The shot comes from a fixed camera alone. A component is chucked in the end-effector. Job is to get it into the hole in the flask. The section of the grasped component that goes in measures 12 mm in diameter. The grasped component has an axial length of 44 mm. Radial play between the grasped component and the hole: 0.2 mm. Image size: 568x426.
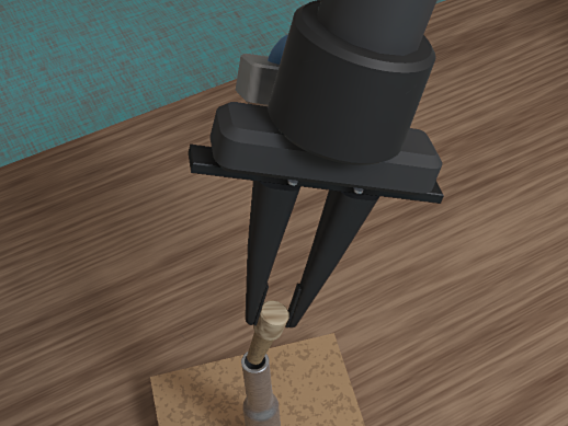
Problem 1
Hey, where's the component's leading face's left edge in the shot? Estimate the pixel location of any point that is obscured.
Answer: [246, 357]
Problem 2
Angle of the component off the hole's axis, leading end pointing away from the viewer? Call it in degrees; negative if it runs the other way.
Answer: -1
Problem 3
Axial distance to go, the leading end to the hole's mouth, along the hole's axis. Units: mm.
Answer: 3.1 mm
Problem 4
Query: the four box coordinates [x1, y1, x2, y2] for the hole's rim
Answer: [244, 351, 265, 369]
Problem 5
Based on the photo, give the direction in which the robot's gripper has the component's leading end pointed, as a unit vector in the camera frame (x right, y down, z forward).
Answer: [-0.31, 0.69, 0.65]
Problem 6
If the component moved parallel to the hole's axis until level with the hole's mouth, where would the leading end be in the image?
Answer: [254, 360]
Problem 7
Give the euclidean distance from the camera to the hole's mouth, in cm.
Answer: 56.2 cm
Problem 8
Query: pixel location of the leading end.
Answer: [254, 357]
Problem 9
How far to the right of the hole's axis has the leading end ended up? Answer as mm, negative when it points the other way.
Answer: -0.1
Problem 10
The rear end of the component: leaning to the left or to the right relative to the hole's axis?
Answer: Right
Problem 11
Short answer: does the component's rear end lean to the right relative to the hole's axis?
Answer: Yes
